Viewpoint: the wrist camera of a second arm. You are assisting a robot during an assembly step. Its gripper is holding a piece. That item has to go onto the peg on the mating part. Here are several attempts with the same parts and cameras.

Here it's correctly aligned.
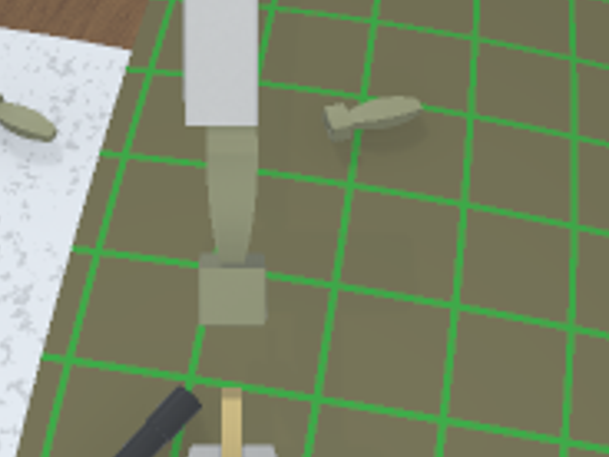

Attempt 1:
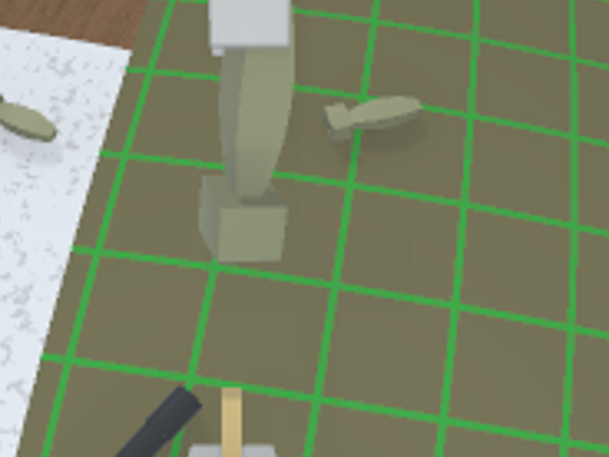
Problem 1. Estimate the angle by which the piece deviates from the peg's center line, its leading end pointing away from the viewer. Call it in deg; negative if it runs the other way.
+15.3

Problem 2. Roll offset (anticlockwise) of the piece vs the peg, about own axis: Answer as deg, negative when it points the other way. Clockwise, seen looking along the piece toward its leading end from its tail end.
+15.3

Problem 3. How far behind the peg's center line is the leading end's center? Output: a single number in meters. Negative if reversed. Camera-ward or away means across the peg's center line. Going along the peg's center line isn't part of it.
-0.0008

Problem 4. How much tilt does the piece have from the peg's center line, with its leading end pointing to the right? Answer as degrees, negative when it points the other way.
-5.2
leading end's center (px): (238, 244)

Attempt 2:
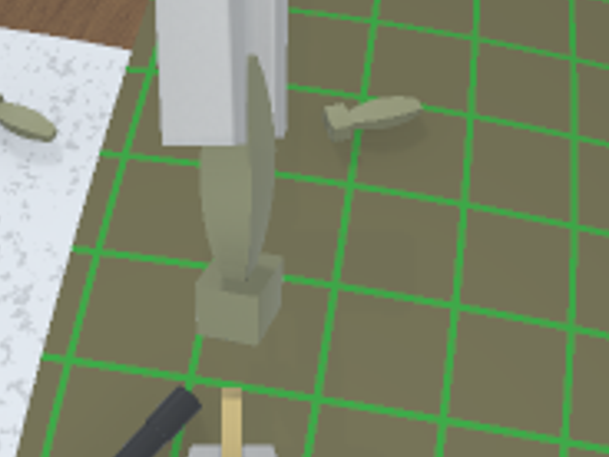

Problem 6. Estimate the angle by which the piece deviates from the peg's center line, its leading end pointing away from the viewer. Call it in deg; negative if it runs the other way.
+19.2

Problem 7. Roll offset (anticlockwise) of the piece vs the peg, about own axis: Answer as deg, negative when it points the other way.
-19.8

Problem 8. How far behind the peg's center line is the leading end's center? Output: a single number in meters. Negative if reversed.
-0.0002

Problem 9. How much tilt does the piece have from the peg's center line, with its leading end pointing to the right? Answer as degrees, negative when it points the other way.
+0.5
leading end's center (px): (240, 319)

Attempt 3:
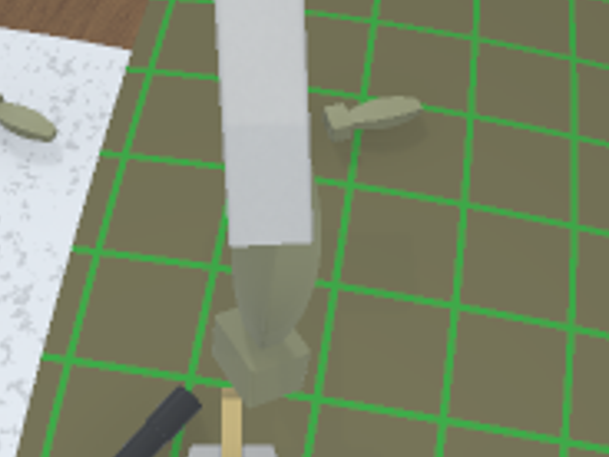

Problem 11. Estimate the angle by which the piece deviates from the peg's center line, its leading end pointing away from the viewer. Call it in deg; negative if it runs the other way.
+32.4

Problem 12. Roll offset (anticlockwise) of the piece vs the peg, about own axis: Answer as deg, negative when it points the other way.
+29.1

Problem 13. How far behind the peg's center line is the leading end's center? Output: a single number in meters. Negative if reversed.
-0.0009

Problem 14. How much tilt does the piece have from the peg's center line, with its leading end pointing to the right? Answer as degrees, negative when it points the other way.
-4.8
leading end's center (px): (256, 371)

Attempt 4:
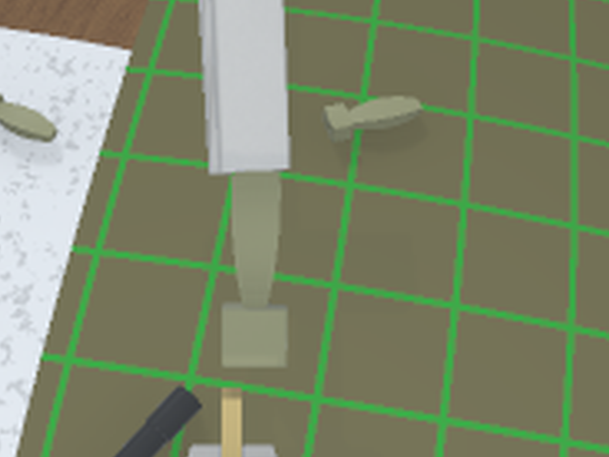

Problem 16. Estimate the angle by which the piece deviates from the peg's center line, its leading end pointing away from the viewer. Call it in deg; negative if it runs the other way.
-9.5

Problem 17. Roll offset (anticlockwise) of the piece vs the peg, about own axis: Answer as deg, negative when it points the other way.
-1.6

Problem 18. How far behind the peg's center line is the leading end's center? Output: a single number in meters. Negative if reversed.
-0.0001

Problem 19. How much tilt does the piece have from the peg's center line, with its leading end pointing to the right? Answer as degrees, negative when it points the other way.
-0.5
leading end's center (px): (253, 362)

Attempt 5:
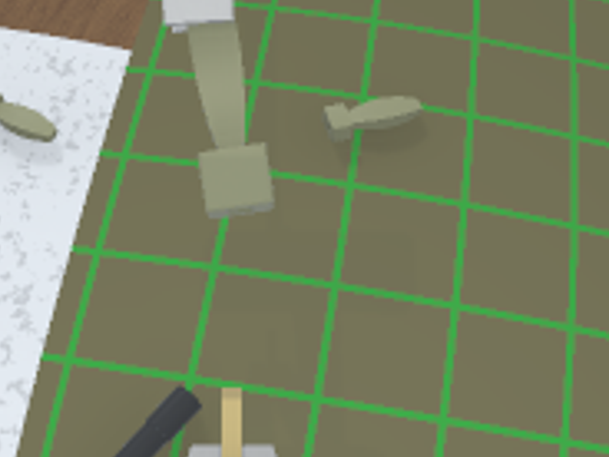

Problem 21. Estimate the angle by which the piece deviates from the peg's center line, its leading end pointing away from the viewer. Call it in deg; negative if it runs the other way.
-13.6

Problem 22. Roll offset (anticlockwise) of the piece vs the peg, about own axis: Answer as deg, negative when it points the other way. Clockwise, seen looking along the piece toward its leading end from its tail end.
0.0

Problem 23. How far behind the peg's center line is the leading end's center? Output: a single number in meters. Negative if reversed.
0.0000

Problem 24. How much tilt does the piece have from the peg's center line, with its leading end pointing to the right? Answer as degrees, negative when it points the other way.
+8.8
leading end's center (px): (240, 211)

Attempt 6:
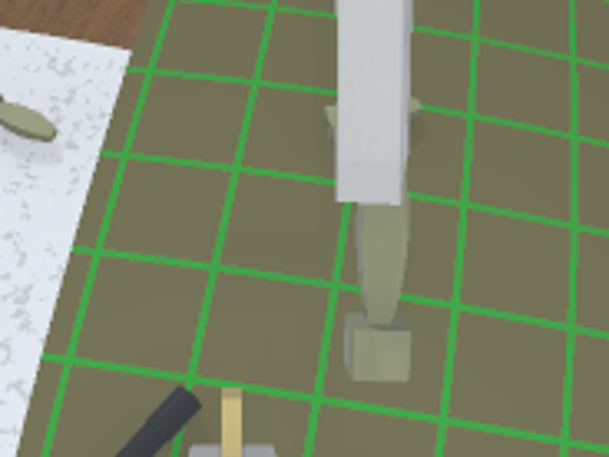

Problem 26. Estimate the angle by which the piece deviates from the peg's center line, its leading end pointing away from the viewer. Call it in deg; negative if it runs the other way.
-1.0

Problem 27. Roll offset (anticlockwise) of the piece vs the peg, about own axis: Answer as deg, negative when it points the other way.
-1.9

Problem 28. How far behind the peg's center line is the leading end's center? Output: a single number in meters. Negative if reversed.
+0.0114

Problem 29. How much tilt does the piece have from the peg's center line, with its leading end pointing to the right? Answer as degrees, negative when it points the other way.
+0.2
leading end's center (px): (375, 371)

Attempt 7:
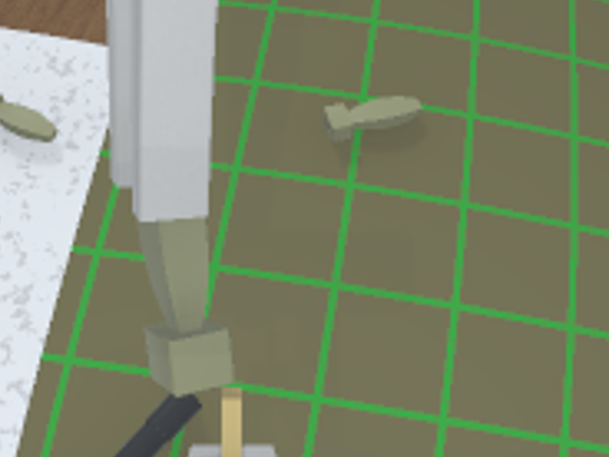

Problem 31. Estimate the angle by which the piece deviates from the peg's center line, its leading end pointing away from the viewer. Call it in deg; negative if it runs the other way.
-0.8

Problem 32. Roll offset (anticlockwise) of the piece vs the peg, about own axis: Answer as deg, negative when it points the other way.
+22.7

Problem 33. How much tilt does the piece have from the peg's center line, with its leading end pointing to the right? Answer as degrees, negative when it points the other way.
+6.7
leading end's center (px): (192, 381)
